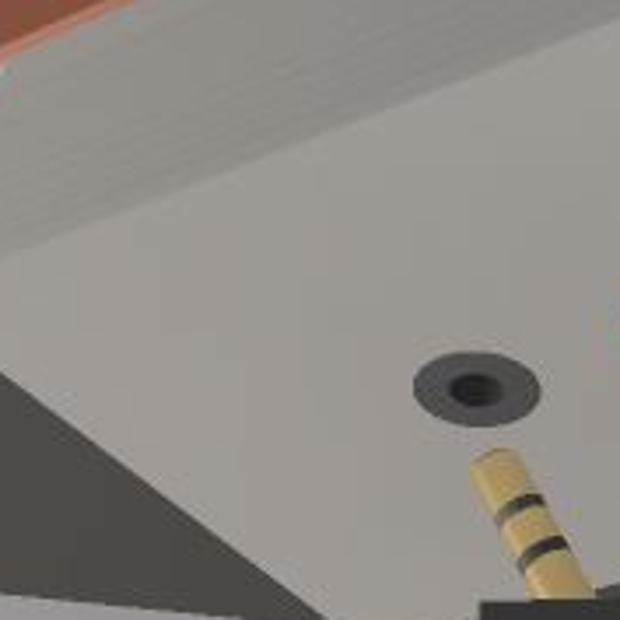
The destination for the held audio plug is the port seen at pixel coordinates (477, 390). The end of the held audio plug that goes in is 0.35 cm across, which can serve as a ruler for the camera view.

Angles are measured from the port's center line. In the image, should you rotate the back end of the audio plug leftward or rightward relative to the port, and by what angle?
Leftward, 26.9°
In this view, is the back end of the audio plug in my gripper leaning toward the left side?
No
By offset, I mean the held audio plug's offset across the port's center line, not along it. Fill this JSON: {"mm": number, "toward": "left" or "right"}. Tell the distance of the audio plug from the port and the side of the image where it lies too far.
{"mm": 1.3, "toward": "right"}
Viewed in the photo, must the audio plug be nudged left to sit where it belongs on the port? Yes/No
Yes
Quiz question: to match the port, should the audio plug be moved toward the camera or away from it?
Away from it
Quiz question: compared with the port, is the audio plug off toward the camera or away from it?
Toward it
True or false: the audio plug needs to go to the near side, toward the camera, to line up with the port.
False
